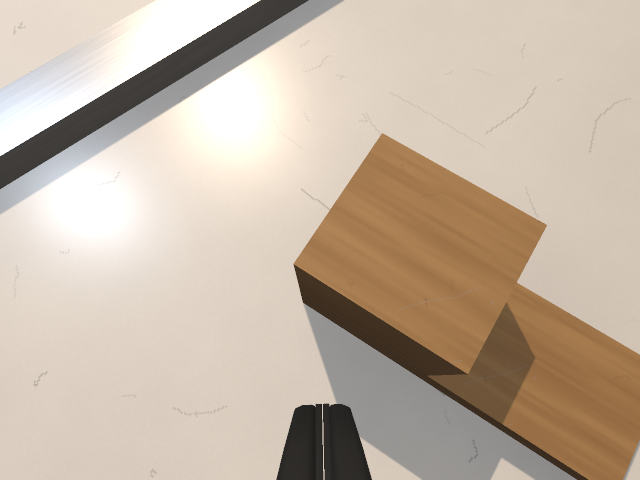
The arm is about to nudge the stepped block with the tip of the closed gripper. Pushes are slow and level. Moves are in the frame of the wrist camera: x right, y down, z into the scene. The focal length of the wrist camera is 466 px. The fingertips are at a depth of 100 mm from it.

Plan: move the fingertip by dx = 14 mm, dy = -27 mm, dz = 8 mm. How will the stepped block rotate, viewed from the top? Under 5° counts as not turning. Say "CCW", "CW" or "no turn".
CW

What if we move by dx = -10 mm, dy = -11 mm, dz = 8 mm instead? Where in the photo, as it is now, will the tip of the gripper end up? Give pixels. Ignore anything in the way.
(279, 352)
